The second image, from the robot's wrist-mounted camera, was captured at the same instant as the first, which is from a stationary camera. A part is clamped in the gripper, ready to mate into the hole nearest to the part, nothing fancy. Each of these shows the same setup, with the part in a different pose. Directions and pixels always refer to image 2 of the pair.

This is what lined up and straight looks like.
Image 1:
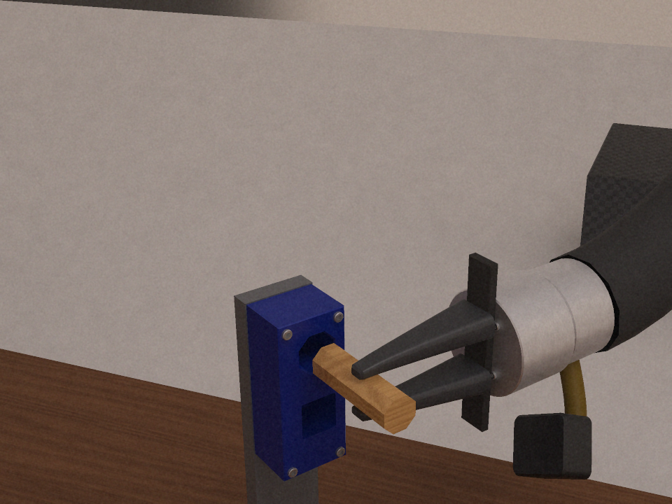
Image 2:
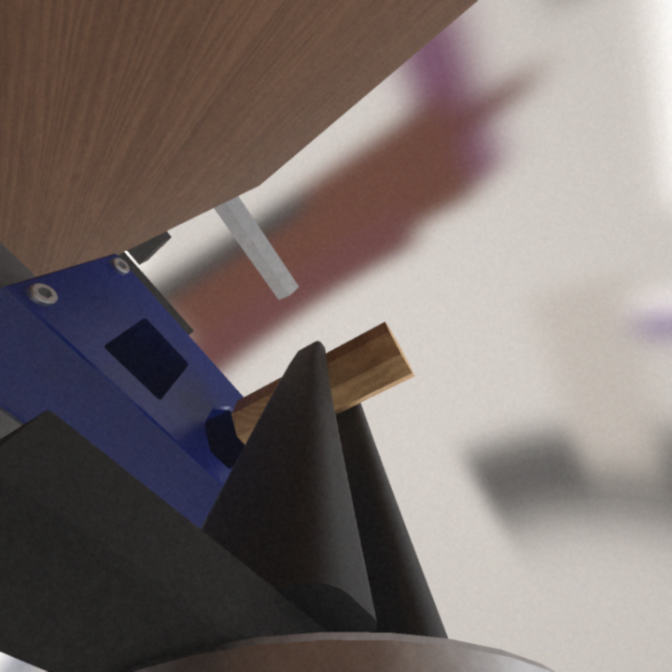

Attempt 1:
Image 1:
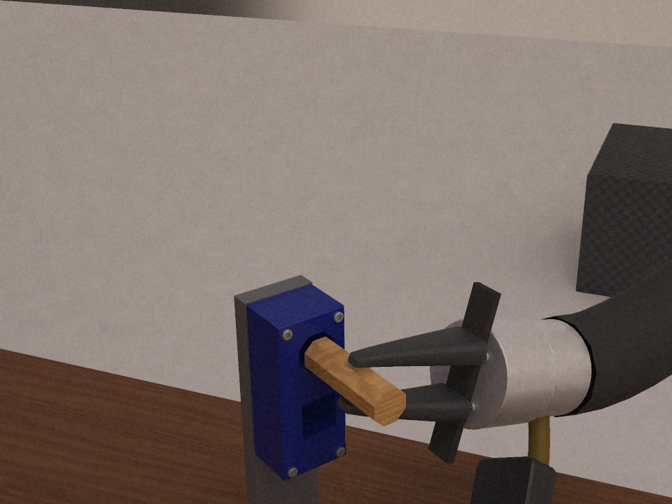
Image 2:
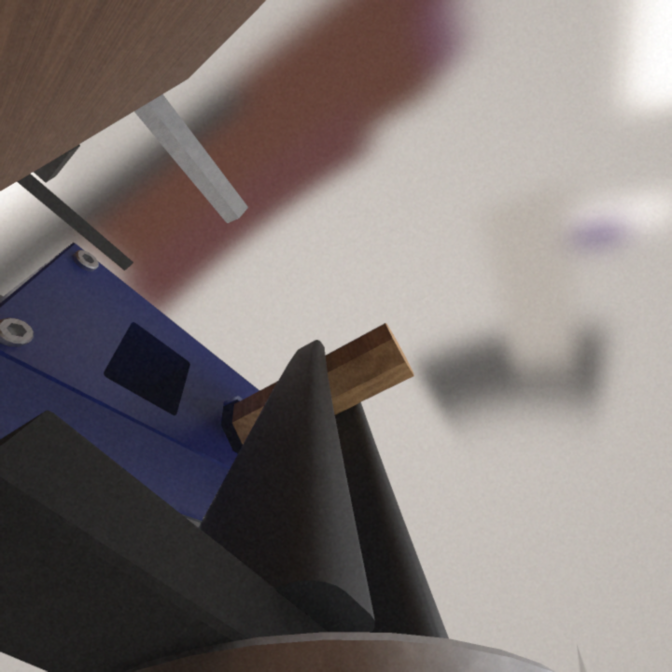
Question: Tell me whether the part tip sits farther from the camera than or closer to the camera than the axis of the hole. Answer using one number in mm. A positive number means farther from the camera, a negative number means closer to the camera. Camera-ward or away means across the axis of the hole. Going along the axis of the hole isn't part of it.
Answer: +0.4

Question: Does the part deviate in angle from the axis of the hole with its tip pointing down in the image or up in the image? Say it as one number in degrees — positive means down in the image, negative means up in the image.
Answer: +0.1

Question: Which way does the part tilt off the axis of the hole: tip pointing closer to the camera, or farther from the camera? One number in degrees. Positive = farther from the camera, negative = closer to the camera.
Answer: +0.1
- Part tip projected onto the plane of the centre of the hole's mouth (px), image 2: (246, 427)
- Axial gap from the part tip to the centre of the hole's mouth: 2.7 mm

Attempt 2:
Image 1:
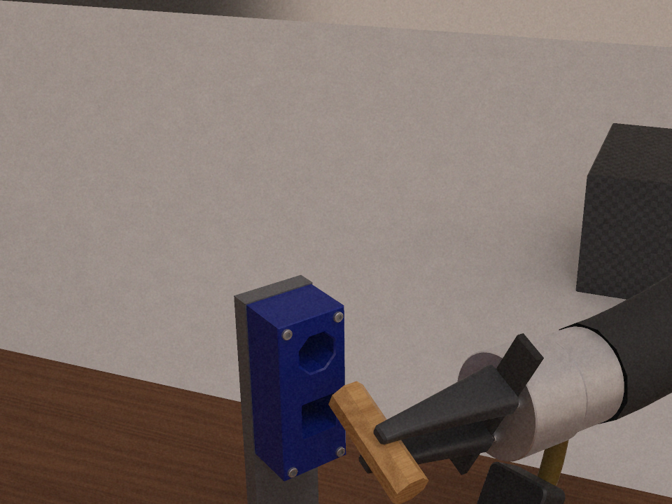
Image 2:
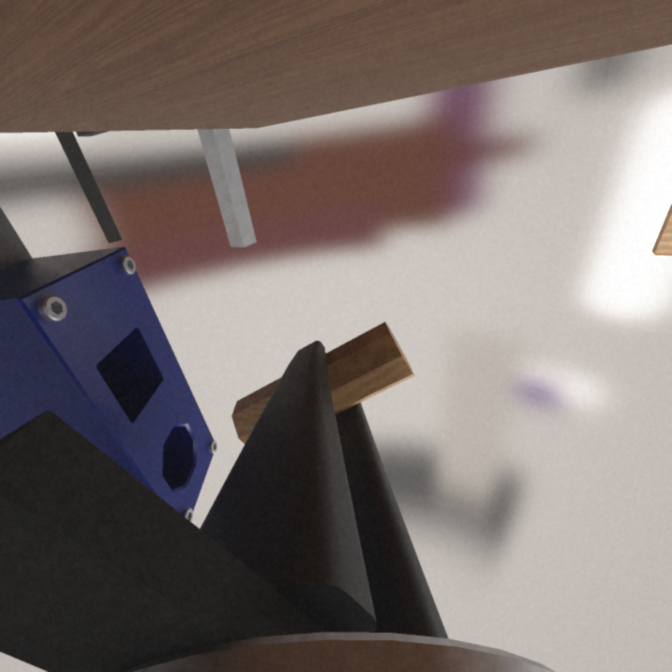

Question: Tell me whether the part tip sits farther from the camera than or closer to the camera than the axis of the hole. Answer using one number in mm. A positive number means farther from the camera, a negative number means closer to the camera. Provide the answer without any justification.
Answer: -6.4

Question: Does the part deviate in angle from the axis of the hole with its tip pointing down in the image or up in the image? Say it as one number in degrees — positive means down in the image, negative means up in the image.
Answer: +17.3

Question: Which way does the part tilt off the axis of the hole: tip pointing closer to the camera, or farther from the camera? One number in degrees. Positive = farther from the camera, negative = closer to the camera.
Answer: +17.0
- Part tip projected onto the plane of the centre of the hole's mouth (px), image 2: (173, 433)
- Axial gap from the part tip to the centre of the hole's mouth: 32.9 mm

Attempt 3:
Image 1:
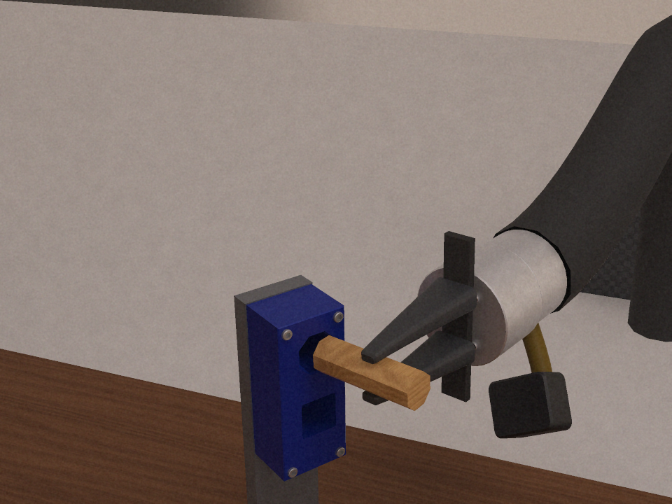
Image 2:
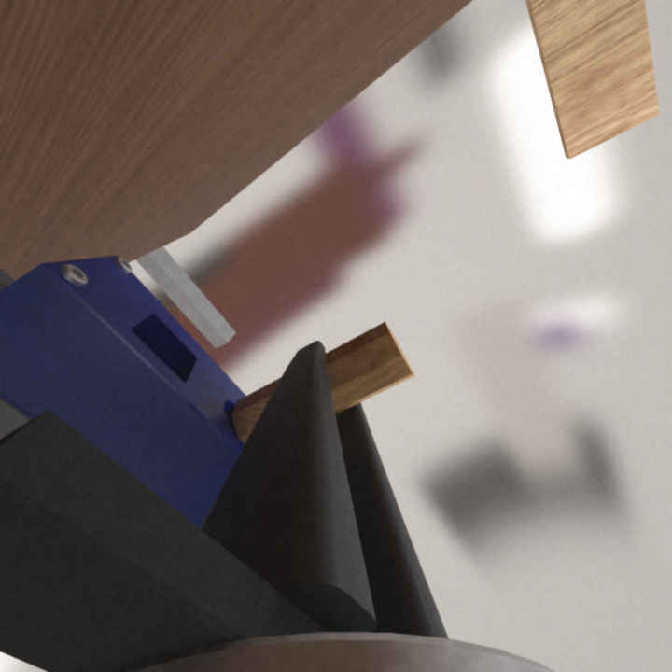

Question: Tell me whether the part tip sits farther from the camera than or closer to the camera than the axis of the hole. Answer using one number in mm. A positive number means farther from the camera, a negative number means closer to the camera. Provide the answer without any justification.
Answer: -3.2

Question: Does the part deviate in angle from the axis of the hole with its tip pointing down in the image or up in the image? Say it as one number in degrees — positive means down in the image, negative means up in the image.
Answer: -7.7

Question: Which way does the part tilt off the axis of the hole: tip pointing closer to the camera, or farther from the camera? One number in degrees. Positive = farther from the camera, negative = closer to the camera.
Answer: +13.2
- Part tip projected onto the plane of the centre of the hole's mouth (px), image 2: (244, 429)
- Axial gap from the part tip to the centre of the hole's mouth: 3.0 mm
